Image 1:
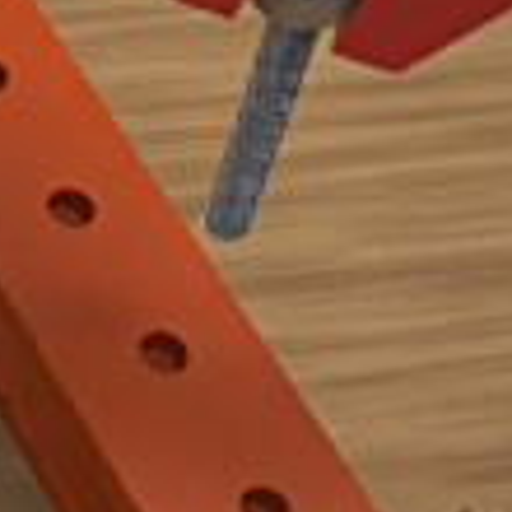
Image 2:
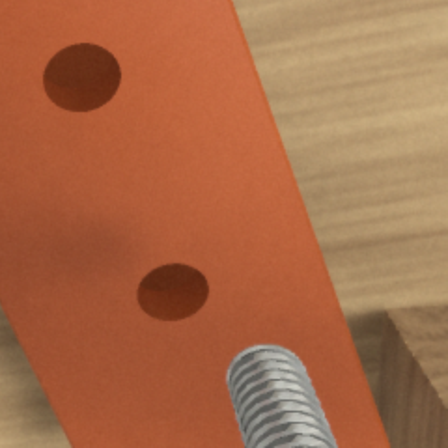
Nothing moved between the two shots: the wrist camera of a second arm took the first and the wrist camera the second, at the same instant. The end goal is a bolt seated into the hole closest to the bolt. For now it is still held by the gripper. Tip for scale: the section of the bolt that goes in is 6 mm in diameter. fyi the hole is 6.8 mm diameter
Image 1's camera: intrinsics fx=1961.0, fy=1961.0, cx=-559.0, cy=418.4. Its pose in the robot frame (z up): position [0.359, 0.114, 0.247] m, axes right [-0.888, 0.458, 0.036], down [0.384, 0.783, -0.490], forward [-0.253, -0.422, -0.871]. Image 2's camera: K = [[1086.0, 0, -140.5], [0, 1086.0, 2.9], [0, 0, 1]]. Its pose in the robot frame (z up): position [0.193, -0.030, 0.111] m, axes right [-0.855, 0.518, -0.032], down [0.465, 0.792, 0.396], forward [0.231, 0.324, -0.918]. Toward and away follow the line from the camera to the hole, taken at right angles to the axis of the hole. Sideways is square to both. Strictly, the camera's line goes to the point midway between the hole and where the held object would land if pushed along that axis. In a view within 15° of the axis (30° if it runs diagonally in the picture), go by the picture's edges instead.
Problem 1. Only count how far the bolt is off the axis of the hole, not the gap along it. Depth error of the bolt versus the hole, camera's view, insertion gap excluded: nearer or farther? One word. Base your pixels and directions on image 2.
nearer

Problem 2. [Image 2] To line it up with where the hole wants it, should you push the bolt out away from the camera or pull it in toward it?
Push out

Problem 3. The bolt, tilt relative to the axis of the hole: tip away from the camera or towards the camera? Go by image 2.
Away

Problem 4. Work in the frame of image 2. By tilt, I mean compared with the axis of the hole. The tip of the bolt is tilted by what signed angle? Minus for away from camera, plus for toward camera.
-10°

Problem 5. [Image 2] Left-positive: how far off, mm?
-4.6 mm

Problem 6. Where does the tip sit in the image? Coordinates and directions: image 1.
(225, 225)

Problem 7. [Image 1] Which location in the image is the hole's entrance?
(164, 352)

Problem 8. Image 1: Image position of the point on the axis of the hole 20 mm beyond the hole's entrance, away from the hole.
(221, 269)

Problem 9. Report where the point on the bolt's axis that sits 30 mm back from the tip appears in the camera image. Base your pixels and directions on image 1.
(286, 44)

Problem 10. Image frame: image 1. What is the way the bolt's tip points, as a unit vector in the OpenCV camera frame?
[0.08, 0.62, 0.78]

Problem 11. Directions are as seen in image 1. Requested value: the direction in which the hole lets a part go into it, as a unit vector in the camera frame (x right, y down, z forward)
[-0.04, 0.49, 0.87]

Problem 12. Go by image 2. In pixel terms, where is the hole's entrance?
(172, 292)

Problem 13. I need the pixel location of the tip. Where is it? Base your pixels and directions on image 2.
(265, 375)

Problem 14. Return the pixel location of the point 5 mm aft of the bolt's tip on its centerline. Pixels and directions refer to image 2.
(279, 416)

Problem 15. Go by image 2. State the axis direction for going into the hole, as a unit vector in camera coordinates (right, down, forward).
[0.03, -0.40, 0.92]

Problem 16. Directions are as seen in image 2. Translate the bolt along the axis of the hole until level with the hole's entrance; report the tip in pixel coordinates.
(200, 227)

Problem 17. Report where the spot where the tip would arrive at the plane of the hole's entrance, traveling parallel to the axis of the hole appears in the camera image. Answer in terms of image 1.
(170, 307)

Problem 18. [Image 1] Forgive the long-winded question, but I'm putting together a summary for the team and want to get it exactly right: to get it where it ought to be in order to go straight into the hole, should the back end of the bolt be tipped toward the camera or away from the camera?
Toward

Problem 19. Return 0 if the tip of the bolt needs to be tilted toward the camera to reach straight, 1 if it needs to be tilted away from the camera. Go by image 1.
1
